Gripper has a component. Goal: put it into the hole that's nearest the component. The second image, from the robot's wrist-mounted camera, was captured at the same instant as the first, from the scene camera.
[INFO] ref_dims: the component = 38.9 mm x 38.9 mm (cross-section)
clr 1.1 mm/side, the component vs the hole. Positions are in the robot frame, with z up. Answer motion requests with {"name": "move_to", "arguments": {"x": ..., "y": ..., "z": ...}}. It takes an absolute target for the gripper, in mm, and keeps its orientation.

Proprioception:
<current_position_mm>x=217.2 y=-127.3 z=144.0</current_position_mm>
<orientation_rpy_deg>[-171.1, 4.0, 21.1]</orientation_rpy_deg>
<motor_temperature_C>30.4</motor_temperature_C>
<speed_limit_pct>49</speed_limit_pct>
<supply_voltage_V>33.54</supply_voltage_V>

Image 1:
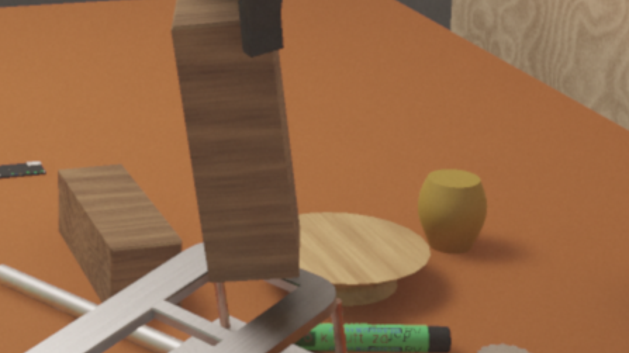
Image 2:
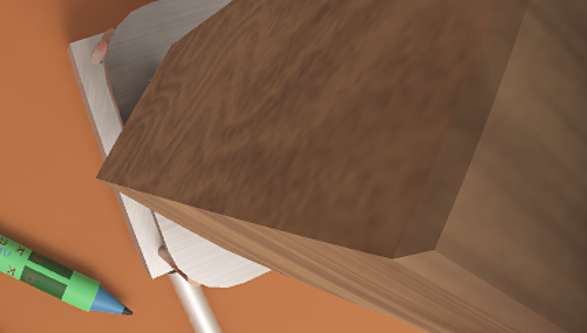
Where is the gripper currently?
x=217.2 y=-127.3 z=144.0
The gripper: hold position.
{"name": "move_to", "arguments": {"x": 217.2, "y": -127.3, "z": 144.0}}
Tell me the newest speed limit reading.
49%
